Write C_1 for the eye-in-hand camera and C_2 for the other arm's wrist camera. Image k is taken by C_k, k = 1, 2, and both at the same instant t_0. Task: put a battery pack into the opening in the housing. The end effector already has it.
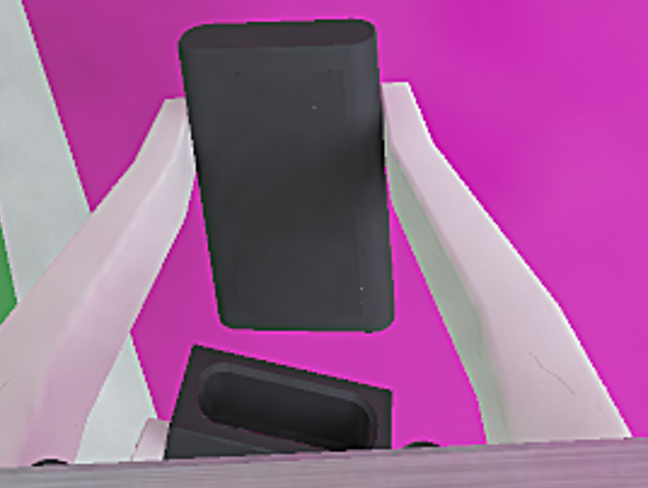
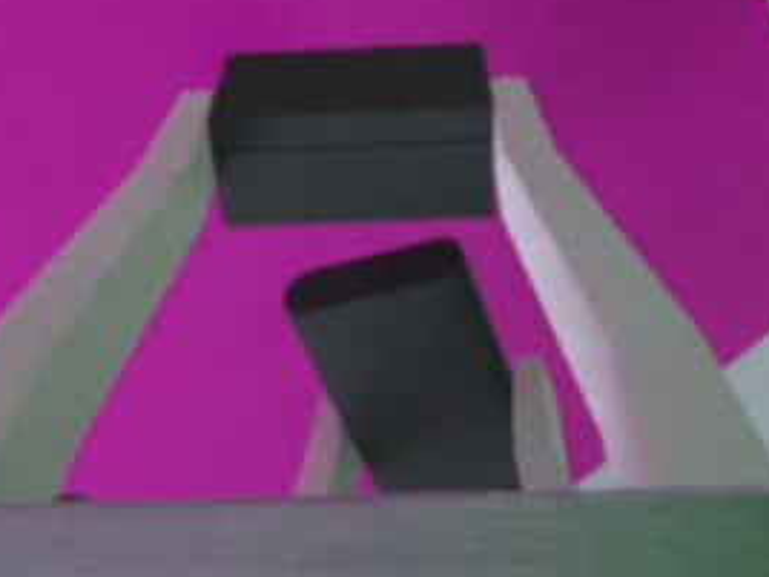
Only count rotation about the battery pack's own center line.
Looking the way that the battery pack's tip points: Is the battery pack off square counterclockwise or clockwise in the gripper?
clockwise
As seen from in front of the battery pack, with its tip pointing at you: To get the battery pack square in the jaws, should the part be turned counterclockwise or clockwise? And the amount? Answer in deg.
clockwise, 6°
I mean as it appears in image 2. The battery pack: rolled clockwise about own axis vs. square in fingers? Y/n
no
